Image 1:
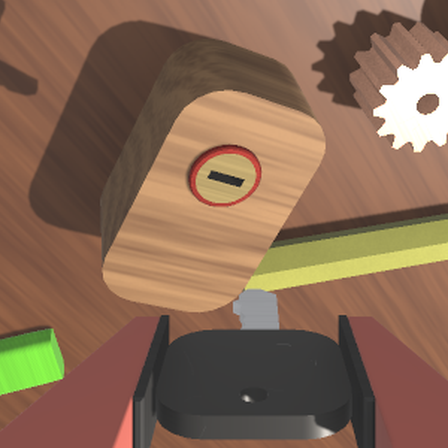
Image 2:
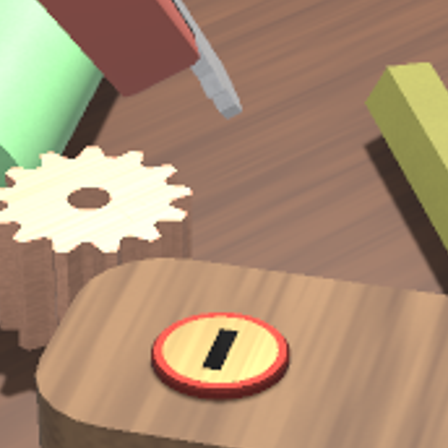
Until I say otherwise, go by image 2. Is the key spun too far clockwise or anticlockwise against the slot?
anticlockwise

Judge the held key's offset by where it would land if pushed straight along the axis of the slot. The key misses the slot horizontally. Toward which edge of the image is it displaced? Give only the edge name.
right

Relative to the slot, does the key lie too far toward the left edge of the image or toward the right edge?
It lies too far toward the right edge.

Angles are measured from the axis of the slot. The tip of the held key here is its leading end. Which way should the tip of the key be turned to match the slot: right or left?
Left

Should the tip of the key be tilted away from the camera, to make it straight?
No

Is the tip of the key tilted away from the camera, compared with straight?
Yes
